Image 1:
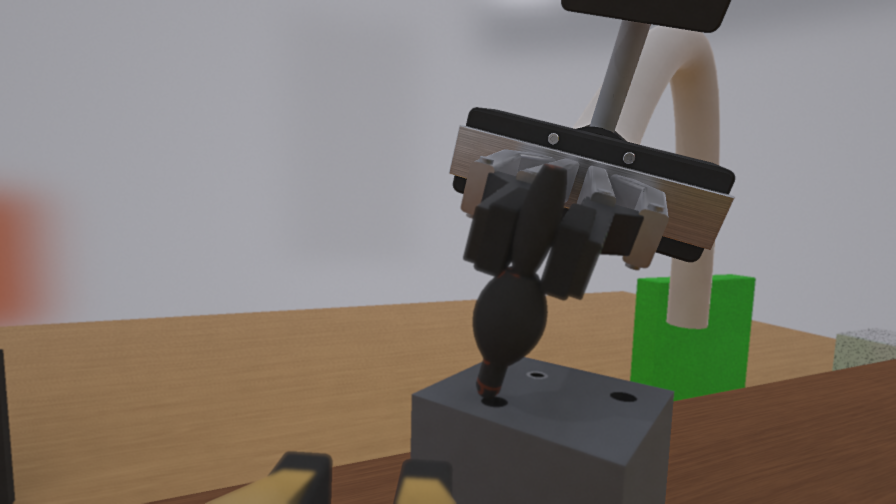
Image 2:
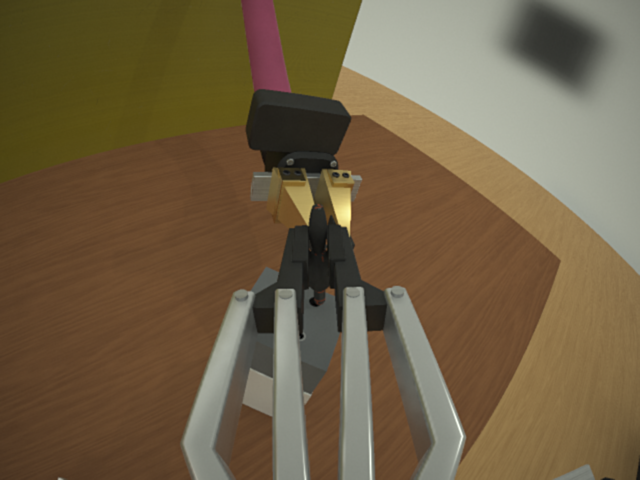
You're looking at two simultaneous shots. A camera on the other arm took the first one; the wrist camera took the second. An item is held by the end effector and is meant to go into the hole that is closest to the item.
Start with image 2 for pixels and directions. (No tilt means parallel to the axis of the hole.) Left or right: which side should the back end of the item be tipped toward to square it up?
Right
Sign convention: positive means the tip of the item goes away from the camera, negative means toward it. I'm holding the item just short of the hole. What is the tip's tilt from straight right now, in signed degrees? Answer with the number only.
-6
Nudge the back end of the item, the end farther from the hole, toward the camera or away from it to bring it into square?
Toward the camera
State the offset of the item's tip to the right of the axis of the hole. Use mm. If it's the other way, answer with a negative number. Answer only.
2
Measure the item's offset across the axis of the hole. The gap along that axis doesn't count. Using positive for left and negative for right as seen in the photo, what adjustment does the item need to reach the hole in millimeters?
+2 mm
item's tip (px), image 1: (486, 393)
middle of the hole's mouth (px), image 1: (494, 401)
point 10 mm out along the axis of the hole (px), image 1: (496, 361)
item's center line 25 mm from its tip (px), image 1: (513, 303)
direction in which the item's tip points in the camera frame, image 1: [-0.22, 0.91, 0.36]
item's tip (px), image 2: (319, 302)
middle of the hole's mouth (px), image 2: (314, 301)
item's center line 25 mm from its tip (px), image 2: (318, 264)
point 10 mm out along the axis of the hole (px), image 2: (319, 290)
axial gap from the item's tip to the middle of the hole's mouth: 1 mm
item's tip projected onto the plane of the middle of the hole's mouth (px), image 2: (319, 303)
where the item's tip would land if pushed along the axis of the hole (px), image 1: (485, 398)
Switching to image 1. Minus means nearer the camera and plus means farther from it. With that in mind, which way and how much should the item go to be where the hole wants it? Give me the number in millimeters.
-1 mm
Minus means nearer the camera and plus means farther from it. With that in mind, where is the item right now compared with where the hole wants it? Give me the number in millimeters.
+1 mm
